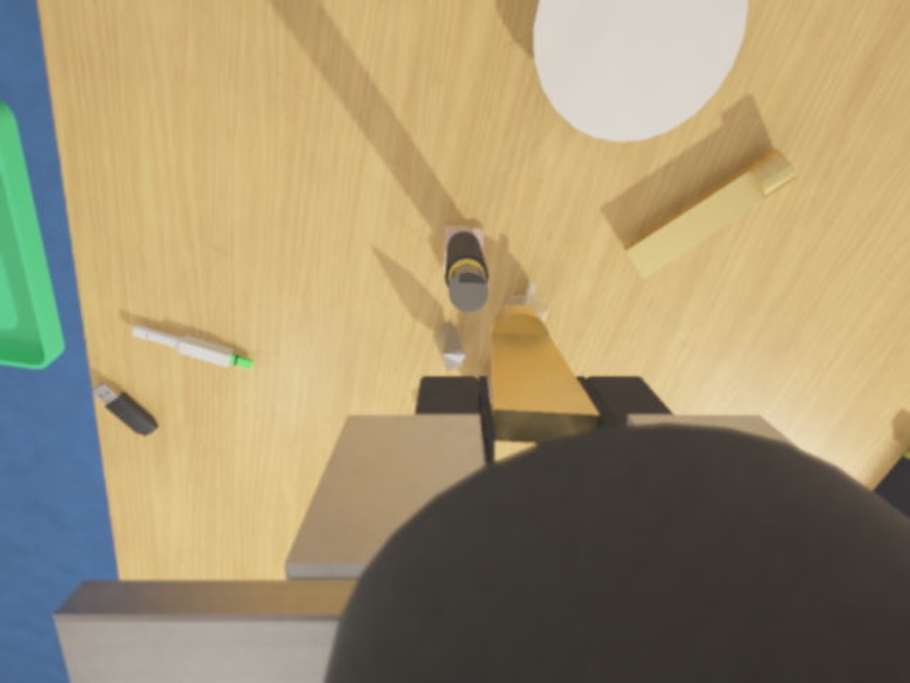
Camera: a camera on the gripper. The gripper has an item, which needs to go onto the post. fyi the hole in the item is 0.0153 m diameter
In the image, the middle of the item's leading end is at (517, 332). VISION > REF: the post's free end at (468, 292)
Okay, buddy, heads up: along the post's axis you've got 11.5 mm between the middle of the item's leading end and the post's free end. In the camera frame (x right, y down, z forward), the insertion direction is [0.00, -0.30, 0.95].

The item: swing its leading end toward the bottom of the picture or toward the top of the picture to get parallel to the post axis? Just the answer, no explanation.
up

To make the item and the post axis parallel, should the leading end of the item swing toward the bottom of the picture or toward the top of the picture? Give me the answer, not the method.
up

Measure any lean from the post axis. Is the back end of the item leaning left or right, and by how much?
Left, 2°

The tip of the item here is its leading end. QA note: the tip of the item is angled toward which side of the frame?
Right

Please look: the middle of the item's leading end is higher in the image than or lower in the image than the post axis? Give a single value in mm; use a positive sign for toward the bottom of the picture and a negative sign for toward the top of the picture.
+11.1

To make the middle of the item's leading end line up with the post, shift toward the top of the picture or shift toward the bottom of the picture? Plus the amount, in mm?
up, 11.1 mm

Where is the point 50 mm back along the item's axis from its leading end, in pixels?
(529, 376)

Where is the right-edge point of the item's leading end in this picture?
(545, 332)

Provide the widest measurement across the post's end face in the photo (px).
40 px

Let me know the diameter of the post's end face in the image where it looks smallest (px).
39 px

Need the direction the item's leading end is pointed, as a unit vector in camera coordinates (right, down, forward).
[0.04, -0.24, 0.97]

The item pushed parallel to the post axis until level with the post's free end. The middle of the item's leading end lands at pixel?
(513, 323)
